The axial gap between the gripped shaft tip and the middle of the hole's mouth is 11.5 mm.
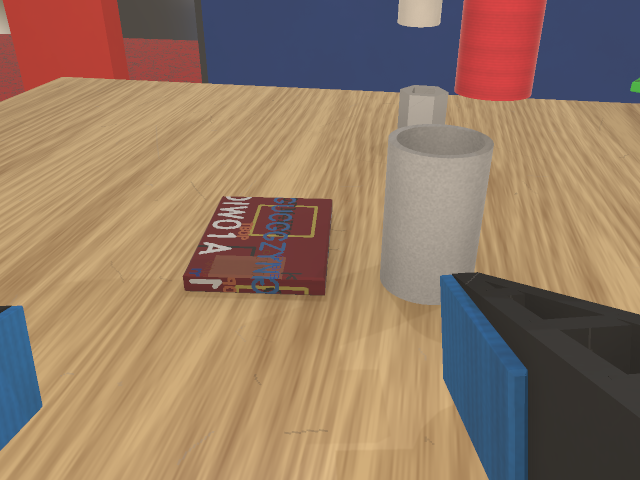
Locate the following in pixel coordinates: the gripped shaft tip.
(492, 92)

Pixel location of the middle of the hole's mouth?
(440, 139)

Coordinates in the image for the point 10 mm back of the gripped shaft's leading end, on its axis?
(497, 50)

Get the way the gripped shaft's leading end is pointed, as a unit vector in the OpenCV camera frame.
[0.00, 0.89, 0.45]

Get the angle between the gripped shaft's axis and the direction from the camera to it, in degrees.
78

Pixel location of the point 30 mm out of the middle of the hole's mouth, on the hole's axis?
(453, 14)

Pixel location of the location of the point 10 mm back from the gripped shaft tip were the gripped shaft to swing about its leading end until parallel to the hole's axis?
(498, 50)

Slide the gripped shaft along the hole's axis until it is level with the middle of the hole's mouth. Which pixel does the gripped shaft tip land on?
(485, 136)

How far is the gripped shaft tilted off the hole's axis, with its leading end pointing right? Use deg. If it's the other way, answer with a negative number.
1

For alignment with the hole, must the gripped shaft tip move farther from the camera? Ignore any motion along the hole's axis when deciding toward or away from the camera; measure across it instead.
no

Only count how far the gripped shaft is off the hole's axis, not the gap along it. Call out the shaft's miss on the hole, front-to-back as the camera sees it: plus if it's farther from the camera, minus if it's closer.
+5.4 mm
